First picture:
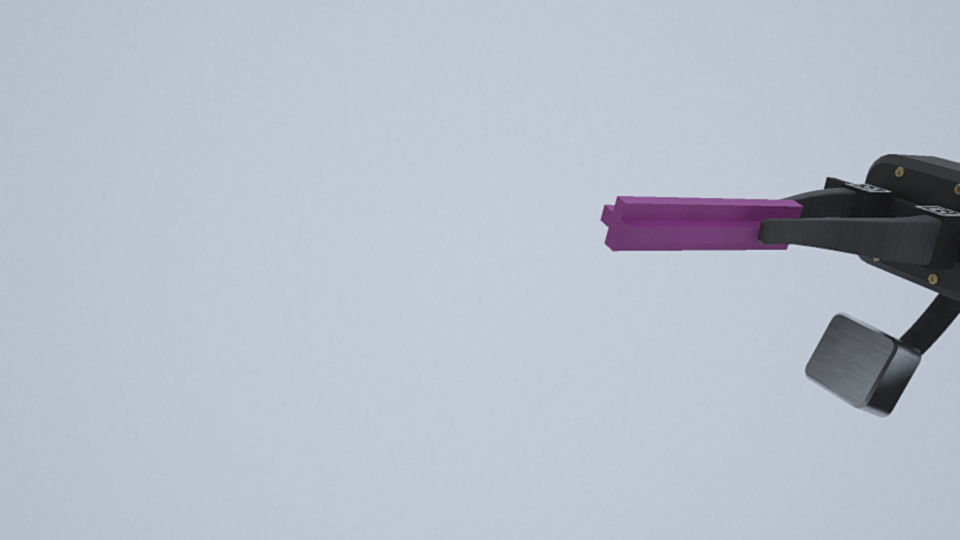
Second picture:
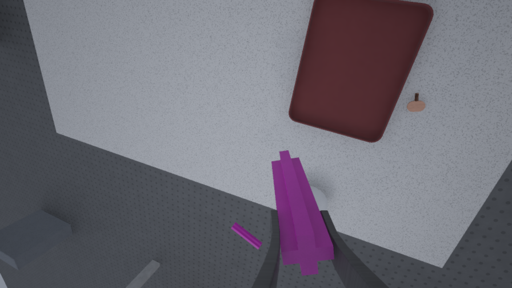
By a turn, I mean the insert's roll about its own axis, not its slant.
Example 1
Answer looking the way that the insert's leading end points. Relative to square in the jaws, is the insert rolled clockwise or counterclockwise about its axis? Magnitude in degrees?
9.5° counterclockwise
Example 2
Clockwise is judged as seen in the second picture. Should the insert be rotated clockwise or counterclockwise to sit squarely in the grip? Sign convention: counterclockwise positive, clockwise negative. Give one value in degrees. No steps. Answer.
-9.5
